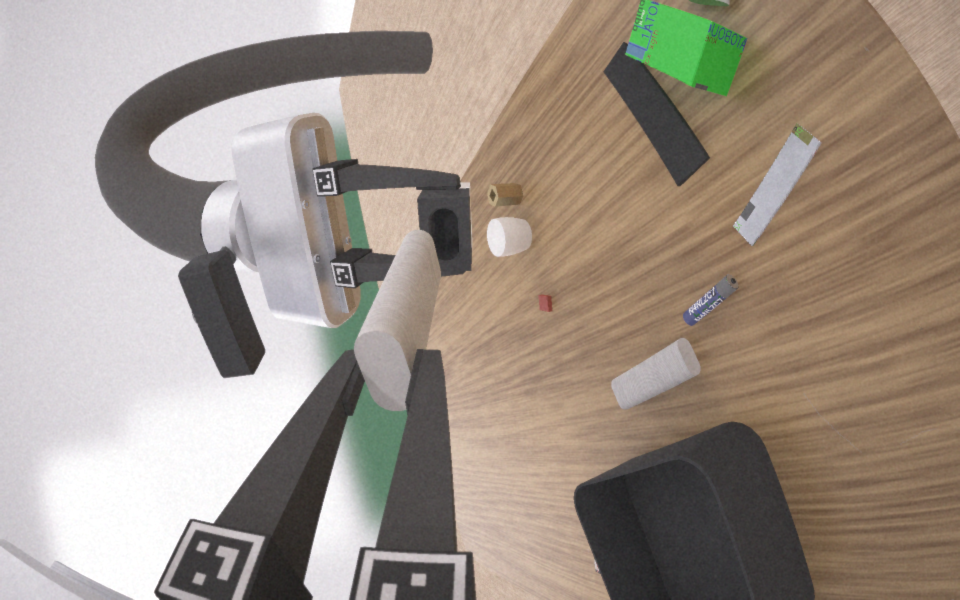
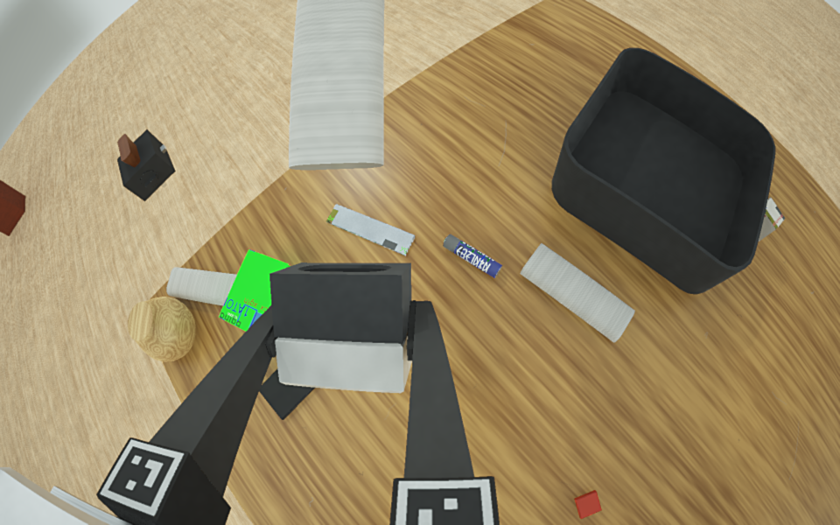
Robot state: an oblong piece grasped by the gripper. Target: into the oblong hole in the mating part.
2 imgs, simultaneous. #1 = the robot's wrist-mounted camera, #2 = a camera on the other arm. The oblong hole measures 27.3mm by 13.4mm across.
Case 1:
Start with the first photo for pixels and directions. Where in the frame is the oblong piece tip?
(422, 259)
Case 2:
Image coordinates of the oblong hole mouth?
(444, 235)
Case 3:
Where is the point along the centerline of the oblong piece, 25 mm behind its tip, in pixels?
(414, 283)
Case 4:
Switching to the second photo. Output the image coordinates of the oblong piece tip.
(335, 166)
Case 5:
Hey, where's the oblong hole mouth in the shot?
(344, 268)
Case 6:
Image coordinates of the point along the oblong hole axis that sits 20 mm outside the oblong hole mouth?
(342, 201)
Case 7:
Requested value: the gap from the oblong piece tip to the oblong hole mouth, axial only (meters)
0.0299
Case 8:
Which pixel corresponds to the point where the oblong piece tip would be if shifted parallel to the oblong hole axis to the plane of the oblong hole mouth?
(337, 271)
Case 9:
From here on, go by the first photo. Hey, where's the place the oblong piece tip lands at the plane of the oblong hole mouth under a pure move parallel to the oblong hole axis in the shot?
(429, 236)
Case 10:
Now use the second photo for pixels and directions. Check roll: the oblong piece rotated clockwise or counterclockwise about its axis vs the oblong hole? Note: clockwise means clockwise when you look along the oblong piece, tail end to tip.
Counterclockwise
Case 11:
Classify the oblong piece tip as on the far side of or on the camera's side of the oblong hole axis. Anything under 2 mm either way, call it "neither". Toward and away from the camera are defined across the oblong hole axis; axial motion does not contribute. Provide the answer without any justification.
Camera's side
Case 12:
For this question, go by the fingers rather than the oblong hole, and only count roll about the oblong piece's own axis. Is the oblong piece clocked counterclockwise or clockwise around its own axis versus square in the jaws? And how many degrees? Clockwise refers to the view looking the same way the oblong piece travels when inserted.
9° counterclockwise
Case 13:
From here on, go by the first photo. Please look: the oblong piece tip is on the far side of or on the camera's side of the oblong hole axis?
Far side
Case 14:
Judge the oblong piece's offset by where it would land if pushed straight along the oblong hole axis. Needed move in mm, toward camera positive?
2.6 mm
